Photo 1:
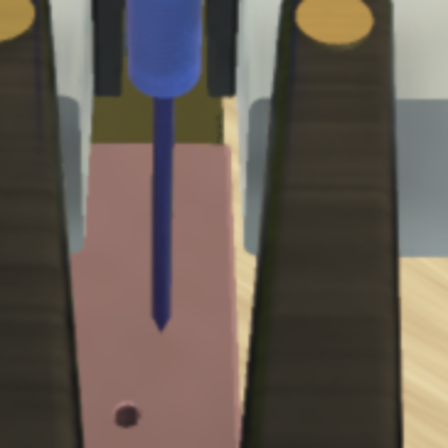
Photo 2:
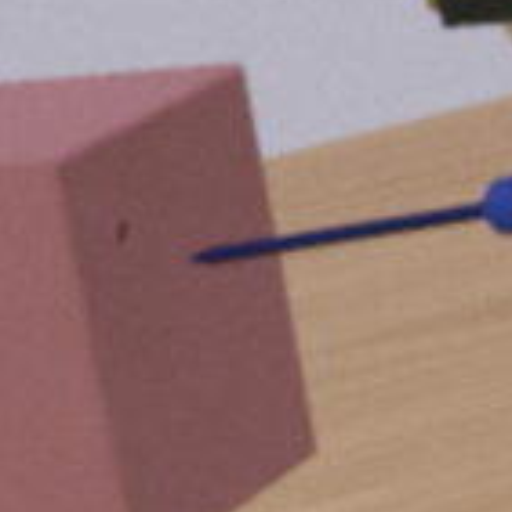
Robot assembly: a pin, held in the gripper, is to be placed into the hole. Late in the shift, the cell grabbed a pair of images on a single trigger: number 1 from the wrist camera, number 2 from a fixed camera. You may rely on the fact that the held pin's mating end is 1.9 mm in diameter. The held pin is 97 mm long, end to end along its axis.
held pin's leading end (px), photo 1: (161, 331)
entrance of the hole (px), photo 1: (127, 414)
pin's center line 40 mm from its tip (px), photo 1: (164, 49)
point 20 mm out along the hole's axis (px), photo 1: (125, 275)
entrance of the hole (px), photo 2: (125, 232)
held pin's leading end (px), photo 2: (188, 260)
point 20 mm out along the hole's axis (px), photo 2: (288, 223)
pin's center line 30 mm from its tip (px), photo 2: (435, 218)
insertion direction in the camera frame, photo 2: [-0.89, 0.01, 0.46]
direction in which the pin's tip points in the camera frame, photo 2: [-0.87, 0.10, 0.49]
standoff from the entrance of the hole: 9.1 mm
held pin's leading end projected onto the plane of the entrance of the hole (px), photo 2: (114, 264)
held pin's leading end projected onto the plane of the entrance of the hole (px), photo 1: (160, 392)

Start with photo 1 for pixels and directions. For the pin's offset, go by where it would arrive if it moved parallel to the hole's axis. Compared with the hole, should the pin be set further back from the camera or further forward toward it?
Further forward

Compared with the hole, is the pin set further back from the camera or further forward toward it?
Further back

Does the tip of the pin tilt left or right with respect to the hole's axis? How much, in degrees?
left, 0.1 degrees

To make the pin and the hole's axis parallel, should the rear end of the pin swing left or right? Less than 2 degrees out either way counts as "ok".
ok

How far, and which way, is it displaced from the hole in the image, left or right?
3.3 mm right

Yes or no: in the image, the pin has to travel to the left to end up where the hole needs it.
Yes

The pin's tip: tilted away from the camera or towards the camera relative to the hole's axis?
away

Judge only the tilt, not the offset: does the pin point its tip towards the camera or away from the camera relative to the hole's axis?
away
